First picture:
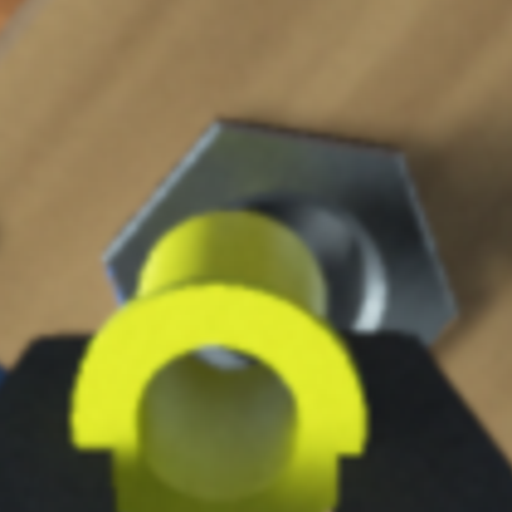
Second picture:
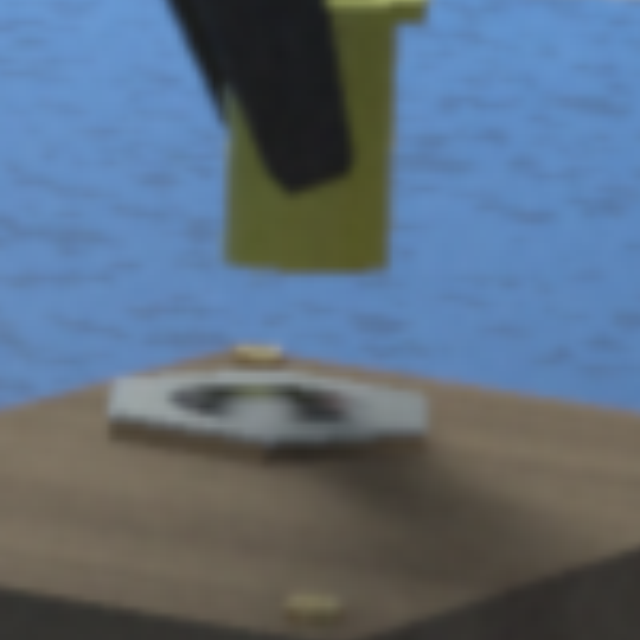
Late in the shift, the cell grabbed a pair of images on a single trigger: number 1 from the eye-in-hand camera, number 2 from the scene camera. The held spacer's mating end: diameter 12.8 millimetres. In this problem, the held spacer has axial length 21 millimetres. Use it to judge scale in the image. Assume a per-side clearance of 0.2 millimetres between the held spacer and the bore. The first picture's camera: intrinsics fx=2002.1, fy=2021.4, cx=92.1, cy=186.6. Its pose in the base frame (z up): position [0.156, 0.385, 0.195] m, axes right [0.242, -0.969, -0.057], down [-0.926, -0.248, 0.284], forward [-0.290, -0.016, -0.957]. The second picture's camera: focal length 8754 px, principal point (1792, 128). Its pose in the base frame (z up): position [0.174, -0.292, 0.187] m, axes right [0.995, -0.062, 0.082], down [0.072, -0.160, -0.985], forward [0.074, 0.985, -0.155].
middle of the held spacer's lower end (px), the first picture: (232, 299)
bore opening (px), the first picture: (280, 289)
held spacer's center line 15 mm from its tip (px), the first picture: (222, 383)
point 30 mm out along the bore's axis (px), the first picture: (296, 457)
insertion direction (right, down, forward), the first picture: [0.06, -0.28, 0.96]
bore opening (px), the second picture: (268, 402)
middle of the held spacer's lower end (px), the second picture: (306, 263)
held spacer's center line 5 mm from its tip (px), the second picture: (308, 199)
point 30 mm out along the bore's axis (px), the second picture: (291, 13)
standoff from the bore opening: 10.1 mm
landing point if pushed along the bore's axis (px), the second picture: (298, 393)
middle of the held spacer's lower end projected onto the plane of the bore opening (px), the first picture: (231, 253)
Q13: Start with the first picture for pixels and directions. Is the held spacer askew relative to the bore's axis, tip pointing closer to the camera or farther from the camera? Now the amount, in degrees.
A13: 0 degrees
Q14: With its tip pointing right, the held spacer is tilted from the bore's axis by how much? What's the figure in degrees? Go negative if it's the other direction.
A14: 3
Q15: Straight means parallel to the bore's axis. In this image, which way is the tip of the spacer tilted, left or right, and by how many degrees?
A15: Right, 3 degrees
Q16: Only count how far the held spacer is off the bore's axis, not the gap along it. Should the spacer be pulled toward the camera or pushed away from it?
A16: pushed
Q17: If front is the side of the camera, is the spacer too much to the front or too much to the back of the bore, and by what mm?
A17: Too much to the front, 3.1 mm.
